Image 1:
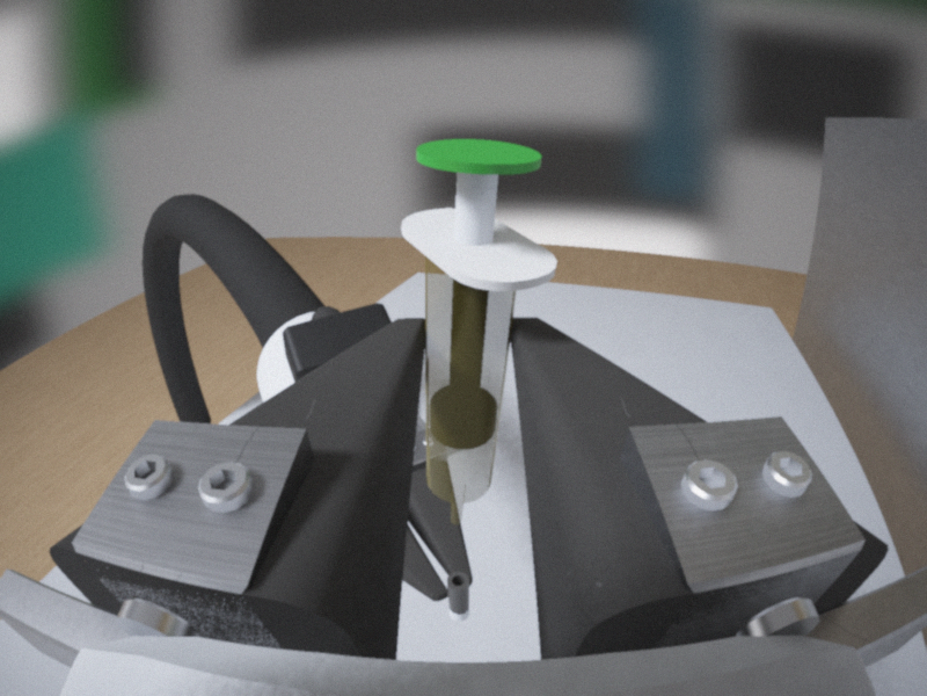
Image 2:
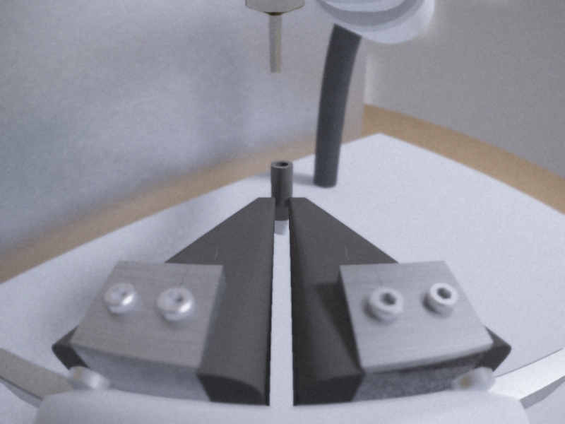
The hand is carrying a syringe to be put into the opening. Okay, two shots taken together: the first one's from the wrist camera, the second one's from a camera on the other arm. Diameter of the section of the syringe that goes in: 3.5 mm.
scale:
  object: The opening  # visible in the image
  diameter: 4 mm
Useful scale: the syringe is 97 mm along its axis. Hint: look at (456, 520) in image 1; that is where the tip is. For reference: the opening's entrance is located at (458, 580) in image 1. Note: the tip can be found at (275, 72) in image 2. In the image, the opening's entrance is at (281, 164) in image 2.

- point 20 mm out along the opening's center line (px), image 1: (456, 545)
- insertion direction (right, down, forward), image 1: [0.01, 0.86, 0.51]
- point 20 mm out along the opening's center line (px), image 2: (281, 99)
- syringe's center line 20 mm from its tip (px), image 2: (274, 4)
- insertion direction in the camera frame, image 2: [0.00, 0.87, 0.49]
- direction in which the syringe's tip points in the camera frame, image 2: [0.00, 0.92, 0.40]
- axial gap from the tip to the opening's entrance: 28 mm
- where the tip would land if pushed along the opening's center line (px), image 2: (276, 167)
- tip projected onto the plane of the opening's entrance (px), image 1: (458, 572)
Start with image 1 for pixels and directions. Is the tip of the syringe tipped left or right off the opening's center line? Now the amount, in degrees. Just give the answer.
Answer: left, 3°
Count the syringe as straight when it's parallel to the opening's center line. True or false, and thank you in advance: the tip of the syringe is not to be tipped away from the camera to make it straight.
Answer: True
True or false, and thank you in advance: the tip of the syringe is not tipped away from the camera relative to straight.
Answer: False
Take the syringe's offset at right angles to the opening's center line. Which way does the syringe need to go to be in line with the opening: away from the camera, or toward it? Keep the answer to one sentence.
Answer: It needs to go toward the camera.
